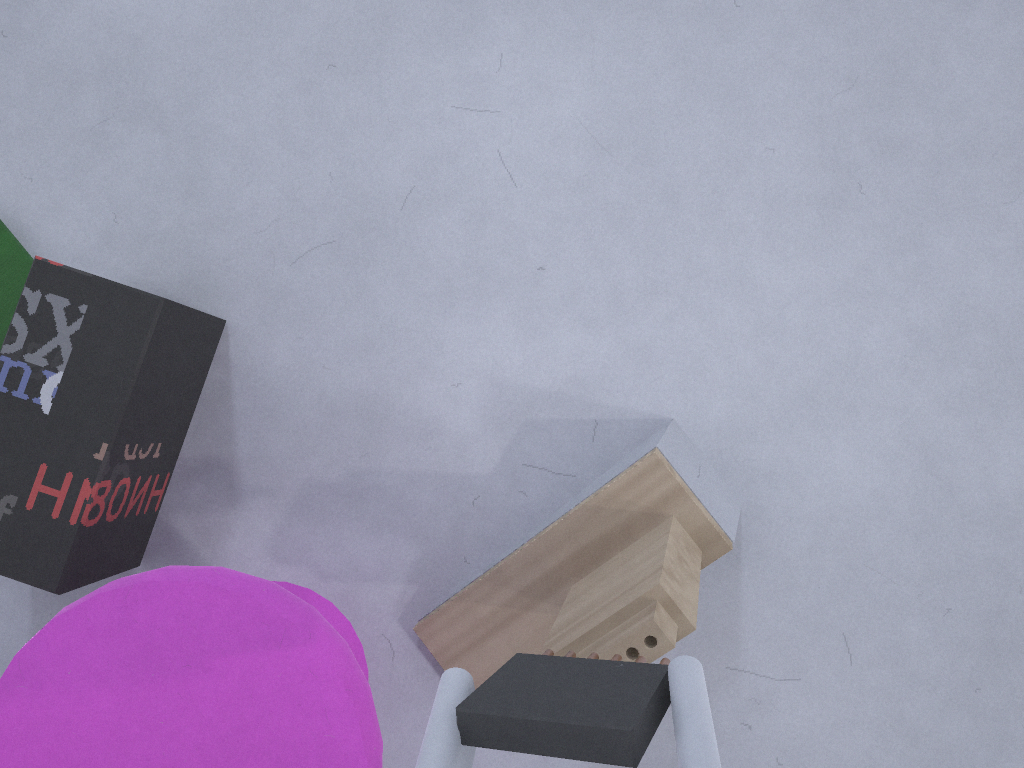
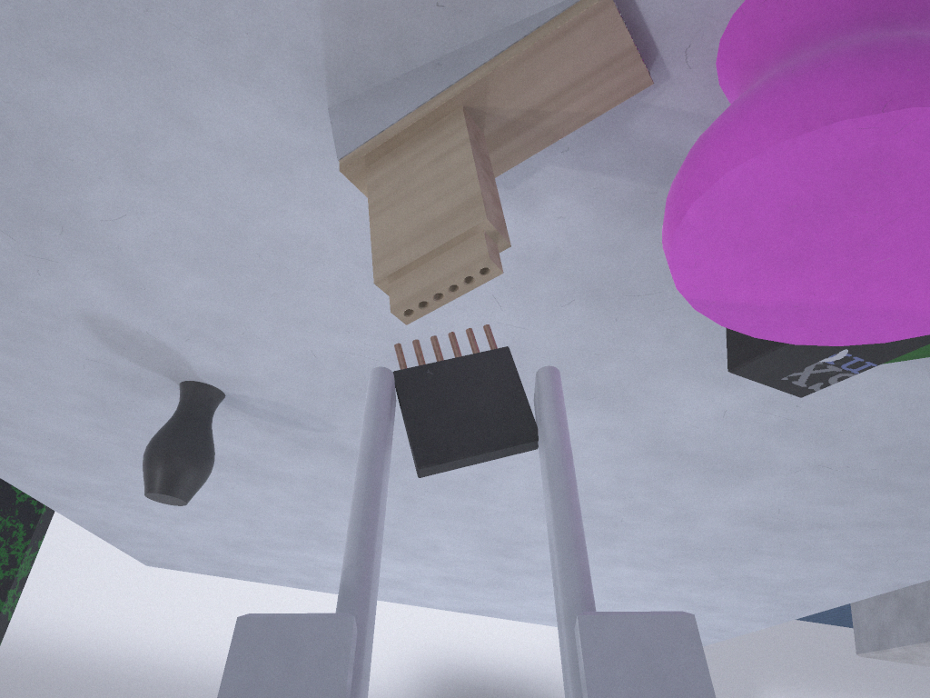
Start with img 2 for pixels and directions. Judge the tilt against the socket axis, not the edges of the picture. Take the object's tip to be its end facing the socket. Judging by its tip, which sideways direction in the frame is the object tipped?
Left
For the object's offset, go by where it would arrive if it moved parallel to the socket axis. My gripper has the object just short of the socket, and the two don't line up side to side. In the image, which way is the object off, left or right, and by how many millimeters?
Left, 1.9 mm
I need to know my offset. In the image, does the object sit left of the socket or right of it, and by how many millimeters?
Left of it, 1.9 mm
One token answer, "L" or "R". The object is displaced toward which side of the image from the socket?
L
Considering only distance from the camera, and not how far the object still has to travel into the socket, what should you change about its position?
Move it closer to the camera
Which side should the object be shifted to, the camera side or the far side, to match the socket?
The camera side, 5.1 mm.
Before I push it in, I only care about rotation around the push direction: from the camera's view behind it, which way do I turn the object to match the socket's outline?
Counterclockwise
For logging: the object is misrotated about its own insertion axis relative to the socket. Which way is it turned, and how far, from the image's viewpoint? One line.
clockwise 33 degrees
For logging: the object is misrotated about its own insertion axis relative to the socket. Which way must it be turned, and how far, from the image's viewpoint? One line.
counterclockwise 33 degrees
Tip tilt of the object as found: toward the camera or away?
As found, the tip is tilted 7° toward the camera.
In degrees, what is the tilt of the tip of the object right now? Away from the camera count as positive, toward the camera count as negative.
-7°
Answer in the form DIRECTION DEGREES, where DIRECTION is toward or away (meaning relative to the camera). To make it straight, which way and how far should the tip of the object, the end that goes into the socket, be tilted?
away 7
